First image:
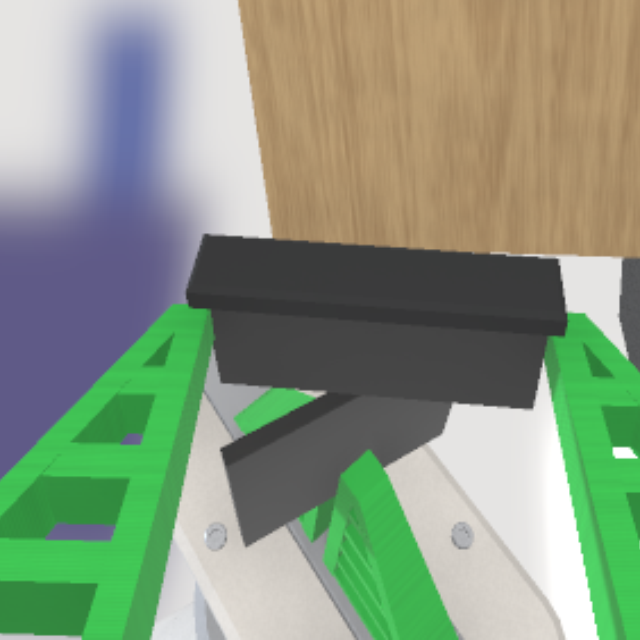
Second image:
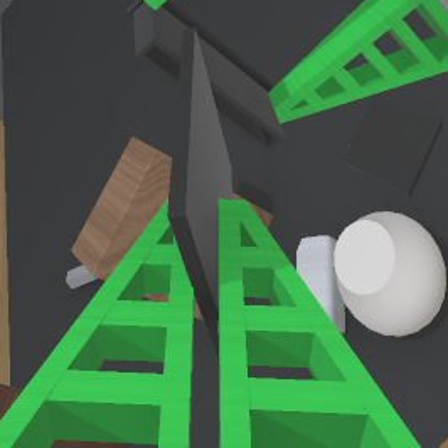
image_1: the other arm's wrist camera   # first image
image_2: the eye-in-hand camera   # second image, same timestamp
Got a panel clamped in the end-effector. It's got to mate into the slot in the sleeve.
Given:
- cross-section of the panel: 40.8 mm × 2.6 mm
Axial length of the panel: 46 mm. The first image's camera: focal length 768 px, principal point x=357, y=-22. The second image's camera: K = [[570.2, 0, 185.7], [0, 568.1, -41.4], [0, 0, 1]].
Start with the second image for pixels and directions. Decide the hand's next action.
Swing the panel's tail end 9° right, pivoting on its leading end. Roll it 32° counterclockwise, as seen from its tail end. Shift the panel 1.5 mm right and 2.6 mm away from the camera. Then push it straight in.
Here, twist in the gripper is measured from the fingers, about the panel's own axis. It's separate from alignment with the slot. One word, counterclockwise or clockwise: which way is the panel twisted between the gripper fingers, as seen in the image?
counterclockwise
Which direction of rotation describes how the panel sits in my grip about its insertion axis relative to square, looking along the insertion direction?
Counterclockwise
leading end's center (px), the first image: x=355, y=387
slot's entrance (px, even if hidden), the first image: x=375, y=375
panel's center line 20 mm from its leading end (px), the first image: x=350, y=434
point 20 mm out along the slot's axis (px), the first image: x=376, y=445
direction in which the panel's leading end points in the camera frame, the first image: [0.04, -0.74, -0.67]
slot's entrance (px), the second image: x=215, y=100
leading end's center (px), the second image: x=208, y=102
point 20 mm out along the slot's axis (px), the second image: x=231, y=163
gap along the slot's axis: 3.4 mm
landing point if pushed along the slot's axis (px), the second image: x=206, y=92
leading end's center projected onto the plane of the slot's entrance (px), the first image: x=354, y=374
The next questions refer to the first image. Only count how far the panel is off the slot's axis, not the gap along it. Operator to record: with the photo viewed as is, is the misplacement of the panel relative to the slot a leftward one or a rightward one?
Leftward
